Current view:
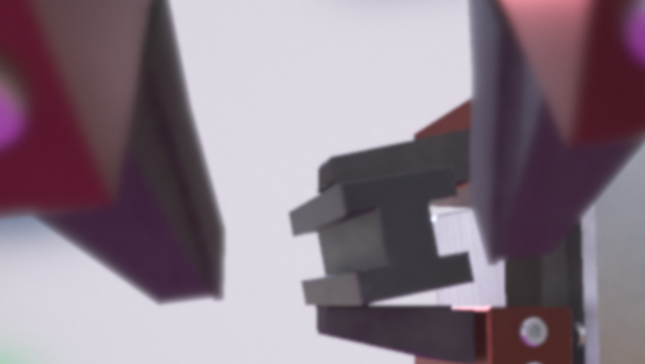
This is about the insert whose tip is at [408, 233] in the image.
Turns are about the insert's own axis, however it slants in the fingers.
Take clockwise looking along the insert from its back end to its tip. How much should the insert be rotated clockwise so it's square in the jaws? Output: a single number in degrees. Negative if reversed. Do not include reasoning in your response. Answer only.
-12
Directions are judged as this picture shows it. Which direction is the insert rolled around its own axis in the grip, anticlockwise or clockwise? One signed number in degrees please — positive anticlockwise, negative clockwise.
12
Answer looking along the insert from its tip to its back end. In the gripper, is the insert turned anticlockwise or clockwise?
Anticlockwise
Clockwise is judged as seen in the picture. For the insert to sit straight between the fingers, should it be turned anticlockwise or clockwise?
Clockwise
